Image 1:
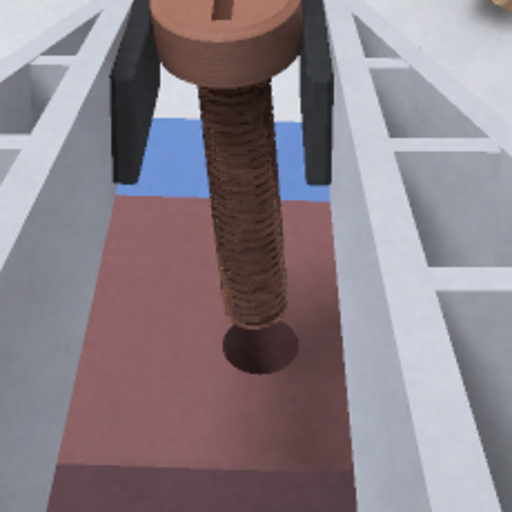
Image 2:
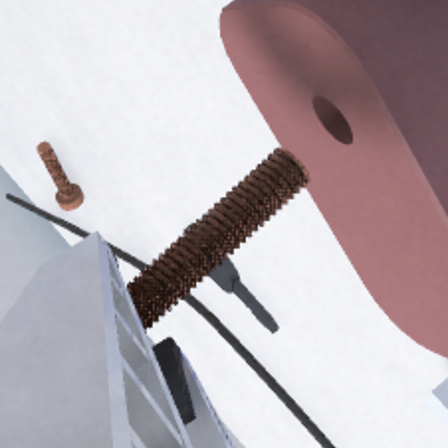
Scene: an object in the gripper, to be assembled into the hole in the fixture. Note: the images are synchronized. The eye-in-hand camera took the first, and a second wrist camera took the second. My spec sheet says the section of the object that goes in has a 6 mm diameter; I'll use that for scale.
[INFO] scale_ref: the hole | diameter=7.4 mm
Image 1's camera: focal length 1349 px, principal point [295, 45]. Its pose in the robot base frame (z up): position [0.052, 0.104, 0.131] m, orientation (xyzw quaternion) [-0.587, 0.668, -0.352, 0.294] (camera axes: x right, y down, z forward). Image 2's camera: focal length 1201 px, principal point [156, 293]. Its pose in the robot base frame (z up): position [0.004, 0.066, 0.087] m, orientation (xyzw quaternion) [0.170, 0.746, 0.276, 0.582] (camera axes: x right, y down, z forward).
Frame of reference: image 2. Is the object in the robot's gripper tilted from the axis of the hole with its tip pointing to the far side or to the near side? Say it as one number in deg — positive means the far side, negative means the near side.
0.3
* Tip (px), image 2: [293, 165]
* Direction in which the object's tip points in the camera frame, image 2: [0.73, -0.67, 0.17]
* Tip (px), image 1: [255, 306]
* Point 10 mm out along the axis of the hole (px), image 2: [270, 168]
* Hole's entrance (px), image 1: [260, 344]
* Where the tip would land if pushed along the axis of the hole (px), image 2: [345, 124]
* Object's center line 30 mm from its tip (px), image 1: [230, 41]
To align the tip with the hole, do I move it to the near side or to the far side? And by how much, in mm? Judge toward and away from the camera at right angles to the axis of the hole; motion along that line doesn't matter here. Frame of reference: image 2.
Far side, 2.6 mm
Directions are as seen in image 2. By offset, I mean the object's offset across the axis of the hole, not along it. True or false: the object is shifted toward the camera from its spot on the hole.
True
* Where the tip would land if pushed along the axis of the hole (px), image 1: [255, 368]
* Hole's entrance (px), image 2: [332, 120]
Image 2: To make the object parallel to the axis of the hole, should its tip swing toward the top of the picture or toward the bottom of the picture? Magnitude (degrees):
Down, 4.3°
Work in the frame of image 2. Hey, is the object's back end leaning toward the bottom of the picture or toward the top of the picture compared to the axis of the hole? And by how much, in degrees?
Down, 4.3°
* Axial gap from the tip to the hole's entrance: 8.3 mm
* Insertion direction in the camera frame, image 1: [-0.02, 0.81, 0.58]
